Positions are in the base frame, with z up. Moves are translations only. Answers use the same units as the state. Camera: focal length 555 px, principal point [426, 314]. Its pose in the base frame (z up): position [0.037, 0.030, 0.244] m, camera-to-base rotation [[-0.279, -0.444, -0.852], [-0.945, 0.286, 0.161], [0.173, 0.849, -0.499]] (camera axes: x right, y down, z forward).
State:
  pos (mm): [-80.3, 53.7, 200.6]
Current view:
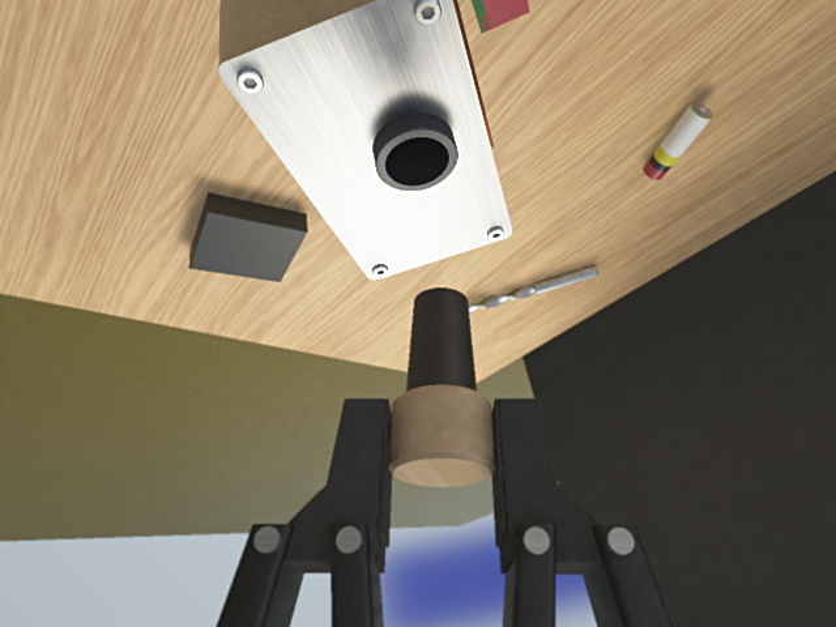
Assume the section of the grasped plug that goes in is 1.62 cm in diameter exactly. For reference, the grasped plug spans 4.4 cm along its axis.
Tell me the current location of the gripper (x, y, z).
[-80.3, 53.7, 200.6]
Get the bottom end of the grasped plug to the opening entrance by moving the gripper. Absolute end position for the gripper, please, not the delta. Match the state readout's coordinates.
[-63.7, 49.3, 168.1]
